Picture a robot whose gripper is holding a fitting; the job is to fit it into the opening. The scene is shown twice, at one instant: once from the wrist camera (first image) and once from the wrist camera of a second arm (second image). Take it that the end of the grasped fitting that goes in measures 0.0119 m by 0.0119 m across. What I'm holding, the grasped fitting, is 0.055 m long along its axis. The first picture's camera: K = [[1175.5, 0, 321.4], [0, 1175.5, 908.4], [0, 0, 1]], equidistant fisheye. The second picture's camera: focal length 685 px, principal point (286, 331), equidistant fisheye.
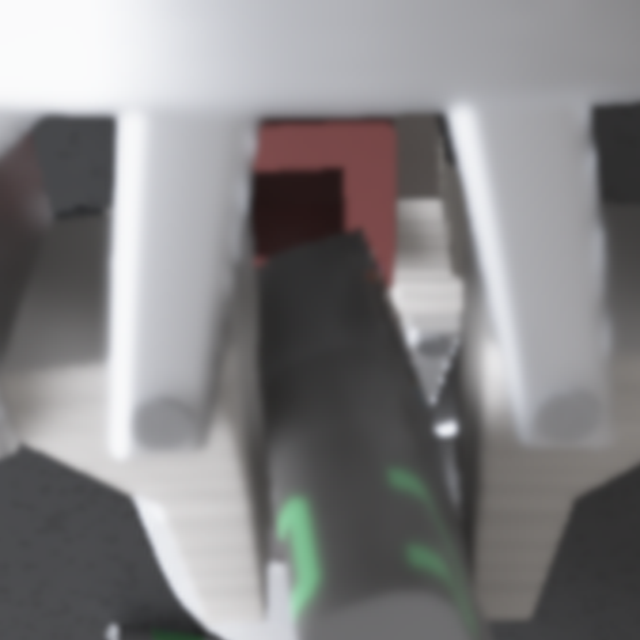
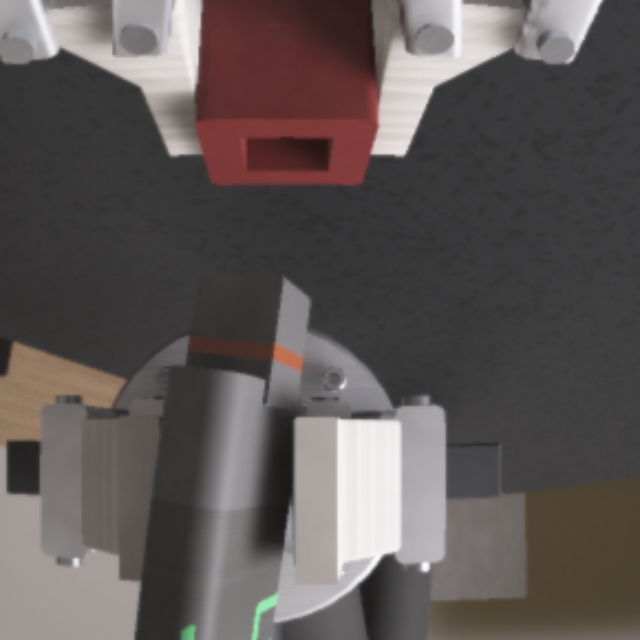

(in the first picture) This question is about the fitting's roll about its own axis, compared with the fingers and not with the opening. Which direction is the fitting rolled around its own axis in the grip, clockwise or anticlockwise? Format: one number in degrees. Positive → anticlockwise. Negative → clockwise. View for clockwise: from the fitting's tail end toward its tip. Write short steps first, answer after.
Across its tip, its midline runs from (274, 308) to (378, 269)
Square in the fingers, that would run from (269, 294) to (381, 283)
So it's rolled about 18° anticlockwise
Final answer: 18

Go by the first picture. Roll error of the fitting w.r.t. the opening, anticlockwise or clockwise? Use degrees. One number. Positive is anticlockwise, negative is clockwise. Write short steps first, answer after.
Across its tip, its midline runs from (274, 308) to (378, 269)
Matched to the opening, that would run from (269, 294) to (381, 283)
So it's rolled about 18° anticlockwise
Final answer: 18

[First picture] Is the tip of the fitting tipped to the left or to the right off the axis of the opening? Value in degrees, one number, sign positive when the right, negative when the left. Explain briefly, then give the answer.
Tip at (325, 288)
30 mm back along its center line: (371, 482)
If it were straight, that would be at (324, 484)
The difference has a component of 47.6 px to the right
At about 11.95 px/mm, that's 47.6 / 11.95 = 4.0 mm
Its tail end leans asin(4.0 / 30) = 8° that way, so its tip points to the left
Final answer: -8

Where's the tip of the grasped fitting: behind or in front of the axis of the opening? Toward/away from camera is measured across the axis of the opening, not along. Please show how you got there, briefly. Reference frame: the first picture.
The first picture: tip at (325, 288), opening at (291, 214)
The second picture: tip at (257, 284), opening at (286, 155)
Let g be the gap along the axis, d the offset away from the first picture's camera, and s the offset to the right in the first picture
s ≈ 3.9 mm
In the first picture it looks 7.6 mm out along the axis: 0.5 g + 0.86 d - 0.02 s = 7.6
In the second picture it looks 17.6 mm out along the axis: 0.92 g - 0.39 d - 0.03 s = 17.6
Solving: g = 18.5 mm, d = -1.8 mm
Final answer: in front

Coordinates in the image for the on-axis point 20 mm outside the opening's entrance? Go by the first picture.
(286, 310)

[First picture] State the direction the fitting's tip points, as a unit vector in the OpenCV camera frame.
[-0.13, -0.89, 0.44]

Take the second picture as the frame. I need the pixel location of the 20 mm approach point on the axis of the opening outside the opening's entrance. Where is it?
(286, 293)

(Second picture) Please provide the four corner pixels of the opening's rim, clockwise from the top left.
(240, 137), (333, 137), (328, 171), (245, 171)

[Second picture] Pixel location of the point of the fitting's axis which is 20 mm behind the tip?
(236, 430)

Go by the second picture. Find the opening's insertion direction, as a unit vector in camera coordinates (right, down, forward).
[0.00, -0.99, 0.14]

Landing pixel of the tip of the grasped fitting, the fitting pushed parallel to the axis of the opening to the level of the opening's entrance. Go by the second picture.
(258, 159)

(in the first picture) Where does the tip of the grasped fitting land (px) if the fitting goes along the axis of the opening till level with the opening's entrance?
(326, 201)
